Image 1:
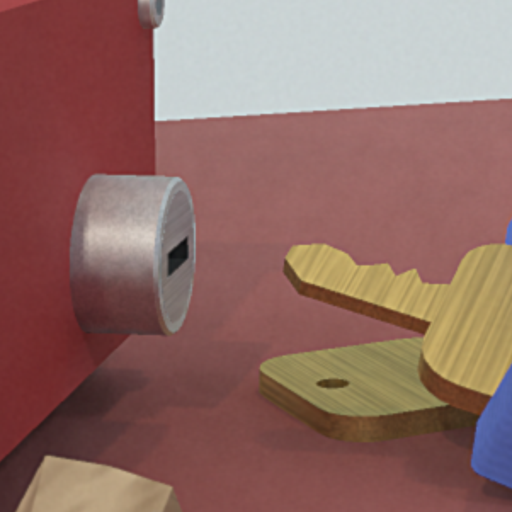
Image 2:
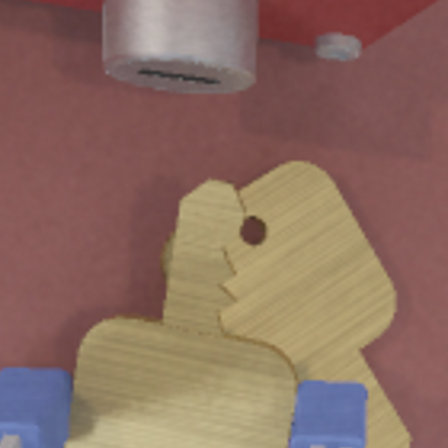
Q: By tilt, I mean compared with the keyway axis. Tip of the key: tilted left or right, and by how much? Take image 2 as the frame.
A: Right by 7°
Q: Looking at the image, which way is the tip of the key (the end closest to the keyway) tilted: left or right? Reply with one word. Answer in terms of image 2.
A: right
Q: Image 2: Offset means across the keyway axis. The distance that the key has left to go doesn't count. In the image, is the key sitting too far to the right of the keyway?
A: Yes
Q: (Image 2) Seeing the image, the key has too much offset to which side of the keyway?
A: The right
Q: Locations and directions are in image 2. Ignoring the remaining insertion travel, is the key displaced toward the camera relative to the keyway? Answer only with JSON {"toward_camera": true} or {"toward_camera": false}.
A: {"toward_camera": false}
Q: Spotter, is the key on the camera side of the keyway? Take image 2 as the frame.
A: No
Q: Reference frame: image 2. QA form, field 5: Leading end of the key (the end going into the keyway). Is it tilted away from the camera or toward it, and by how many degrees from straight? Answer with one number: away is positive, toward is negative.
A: -14°
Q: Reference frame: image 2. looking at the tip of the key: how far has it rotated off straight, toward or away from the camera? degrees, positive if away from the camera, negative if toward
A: -14°
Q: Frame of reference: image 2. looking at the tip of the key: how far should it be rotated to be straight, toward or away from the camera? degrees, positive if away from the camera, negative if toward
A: +14°
